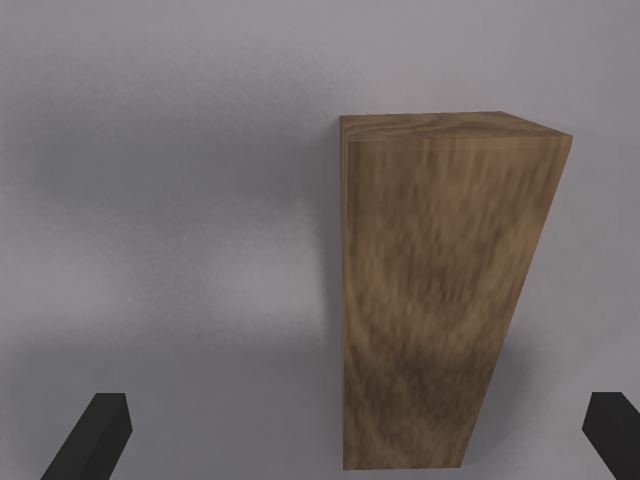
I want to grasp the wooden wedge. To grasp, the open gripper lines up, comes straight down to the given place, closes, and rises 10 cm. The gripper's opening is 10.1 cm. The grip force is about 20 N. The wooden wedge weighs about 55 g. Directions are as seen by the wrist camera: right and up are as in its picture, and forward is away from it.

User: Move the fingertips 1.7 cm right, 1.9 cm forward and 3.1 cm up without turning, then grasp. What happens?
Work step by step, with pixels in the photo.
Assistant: Open fingertips: [223, 265] and [608, 264]
Their height above the table: 0.9 cm
Way in: clear.
The fingers overlap it by 1.7 cm from their tips.
Width at the pads: 3.9 cm
Once gripped, the pads press on it head-on.
Weight: about 55 g
Center of mass: [419, 286], 0.5 cm horizontally from the middle of where it's gripped
The pads can hold that.
Answer: It's held firmly, and lifts cleanly.

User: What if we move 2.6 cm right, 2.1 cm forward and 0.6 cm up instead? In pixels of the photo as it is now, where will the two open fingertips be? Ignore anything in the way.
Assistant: [259, 359] and [635, 359]

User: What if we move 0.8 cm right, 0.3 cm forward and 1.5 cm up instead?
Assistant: [170, 338] and [610, 337]
